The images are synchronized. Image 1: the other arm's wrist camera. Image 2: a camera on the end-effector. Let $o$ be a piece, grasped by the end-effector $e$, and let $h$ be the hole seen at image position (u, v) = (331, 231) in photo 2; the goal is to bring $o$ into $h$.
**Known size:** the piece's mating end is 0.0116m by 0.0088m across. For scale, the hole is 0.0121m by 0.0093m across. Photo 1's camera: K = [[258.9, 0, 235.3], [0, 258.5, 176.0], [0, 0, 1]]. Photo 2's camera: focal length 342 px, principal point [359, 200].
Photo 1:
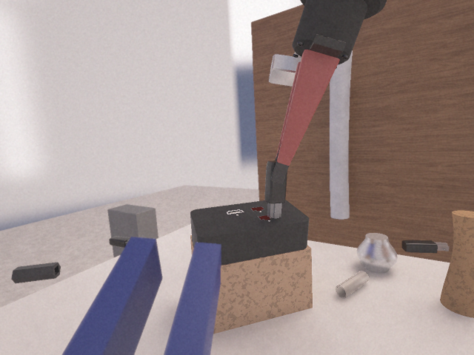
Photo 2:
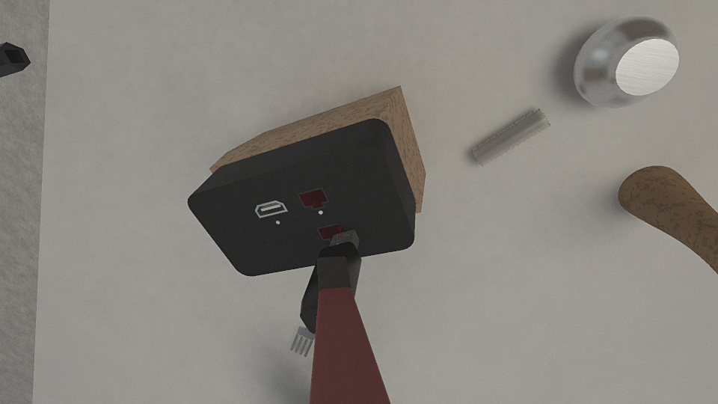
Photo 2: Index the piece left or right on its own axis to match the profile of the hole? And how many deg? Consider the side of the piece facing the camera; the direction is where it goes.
right, 2°
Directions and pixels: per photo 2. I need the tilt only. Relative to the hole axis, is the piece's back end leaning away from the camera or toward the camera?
toward
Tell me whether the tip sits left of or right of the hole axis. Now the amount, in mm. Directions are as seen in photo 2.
right, 8 mm
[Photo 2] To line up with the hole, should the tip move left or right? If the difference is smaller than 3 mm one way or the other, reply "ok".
left
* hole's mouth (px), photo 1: [265, 217]
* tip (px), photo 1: [273, 216]
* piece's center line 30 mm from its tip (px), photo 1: [275, 186]
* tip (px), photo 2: [346, 237]
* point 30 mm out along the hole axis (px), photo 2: [315, 276]
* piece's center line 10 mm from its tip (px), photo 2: [342, 249]
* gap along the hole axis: 1 mm
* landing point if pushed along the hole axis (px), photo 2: [346, 235]
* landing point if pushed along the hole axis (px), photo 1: [273, 218]
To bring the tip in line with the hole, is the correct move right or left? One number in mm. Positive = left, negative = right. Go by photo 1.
8
